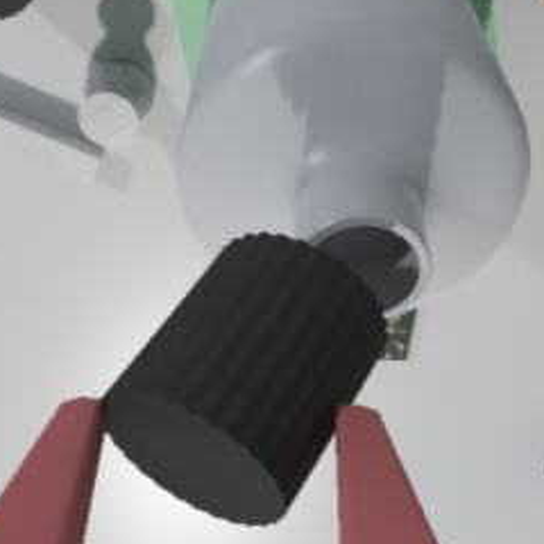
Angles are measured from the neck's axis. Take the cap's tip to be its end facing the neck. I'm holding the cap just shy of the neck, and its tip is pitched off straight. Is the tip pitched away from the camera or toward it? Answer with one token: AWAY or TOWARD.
TOWARD
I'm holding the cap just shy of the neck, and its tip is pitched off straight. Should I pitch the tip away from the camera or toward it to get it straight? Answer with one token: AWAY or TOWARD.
AWAY
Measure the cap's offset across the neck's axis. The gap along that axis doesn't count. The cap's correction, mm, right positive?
8.5 mm
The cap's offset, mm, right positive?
-8.5 mm
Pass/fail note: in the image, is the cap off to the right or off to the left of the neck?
Off to the left
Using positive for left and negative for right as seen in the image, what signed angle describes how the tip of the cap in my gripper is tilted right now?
-27°
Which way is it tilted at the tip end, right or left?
right
